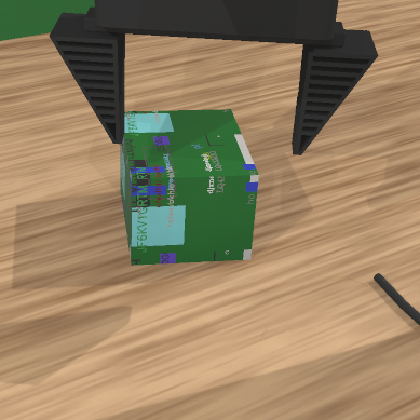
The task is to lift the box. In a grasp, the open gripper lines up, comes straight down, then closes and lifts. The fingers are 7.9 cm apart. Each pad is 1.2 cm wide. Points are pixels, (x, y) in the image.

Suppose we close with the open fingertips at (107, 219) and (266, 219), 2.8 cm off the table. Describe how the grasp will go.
It's held firmly, and lifts cleanly.
